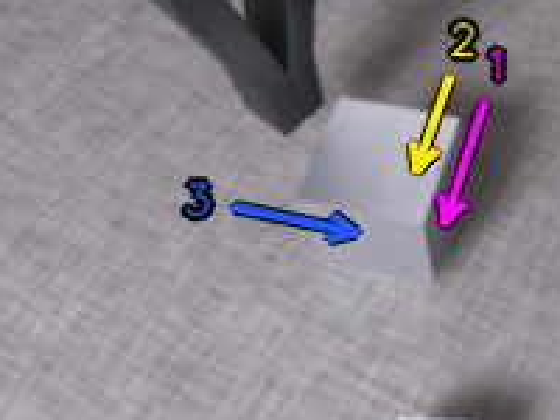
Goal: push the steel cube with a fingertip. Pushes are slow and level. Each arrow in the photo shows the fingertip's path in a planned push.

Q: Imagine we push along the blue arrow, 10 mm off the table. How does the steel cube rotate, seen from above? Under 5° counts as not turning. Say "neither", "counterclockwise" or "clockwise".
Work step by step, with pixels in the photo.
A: The push goes from [235, 207] to [354, 232].
In the photo, it goes mostly right.
The center of mass is at [388, 192]. Projected to the push's height, it's at [392, 209].
The push's line passes below the center of mass.
Pushing right, below the center of mass, turns it counterclockwise.
Answer: counterclockwise
